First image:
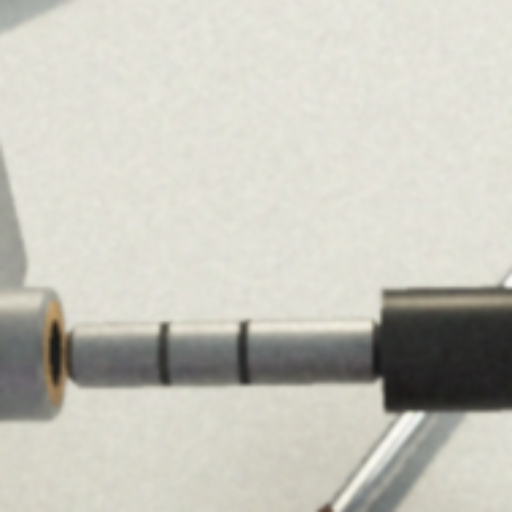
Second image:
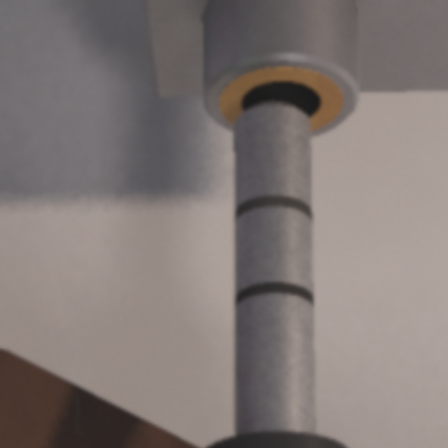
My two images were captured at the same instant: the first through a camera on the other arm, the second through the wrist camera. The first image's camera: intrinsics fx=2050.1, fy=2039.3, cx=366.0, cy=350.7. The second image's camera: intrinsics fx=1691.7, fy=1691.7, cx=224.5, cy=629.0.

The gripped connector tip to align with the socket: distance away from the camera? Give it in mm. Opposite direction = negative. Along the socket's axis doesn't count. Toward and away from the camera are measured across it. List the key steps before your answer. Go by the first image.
The first image: tip at (68, 356), socket at (55, 353)
The second image: tip at (272, 115), socket at (281, 102)
Let g be the gap along the axis, d the offset away from the first image's camera, and s the offset downward in the first image
s ≈ 0.2 mm
In the first image it looks 1.3 mm out along the axis: 0.98 g + 0.2 d = 1.3
In the second image it looks -0.8 mm across the axis (right is positive): 0.69 d - 0.73 s = -0.8
Solving: g = 1.5 mm, d = -0.9 mm
So: 0.9
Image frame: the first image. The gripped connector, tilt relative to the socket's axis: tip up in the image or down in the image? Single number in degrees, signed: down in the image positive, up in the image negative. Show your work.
Tip at (68, 356)
30 mm back along its center line: (383, 350)
If it were straight, that would be at (383, 350)
The difference has a component of 0.0 px up in the image
At about 10.53 px/mm, that's 0.0 / 10.53 = 0.0 mm
Its rear end leans asin(0.0 / 30) = 0° that way
So: 0
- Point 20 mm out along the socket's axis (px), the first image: (263, 350)
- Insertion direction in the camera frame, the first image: [-1.00, 0.02, 0.05]
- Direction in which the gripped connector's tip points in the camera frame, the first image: [-1.00, 0.02, 0.05]
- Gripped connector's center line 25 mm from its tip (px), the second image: (275, 398)
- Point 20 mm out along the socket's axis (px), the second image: (283, 325)
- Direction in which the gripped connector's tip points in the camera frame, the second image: [0.00, -0.97, 0.25]
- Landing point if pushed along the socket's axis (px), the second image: (271, 100)
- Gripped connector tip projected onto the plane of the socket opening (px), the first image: (53, 356)
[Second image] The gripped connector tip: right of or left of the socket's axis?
Left
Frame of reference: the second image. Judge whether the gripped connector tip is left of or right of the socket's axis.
Left
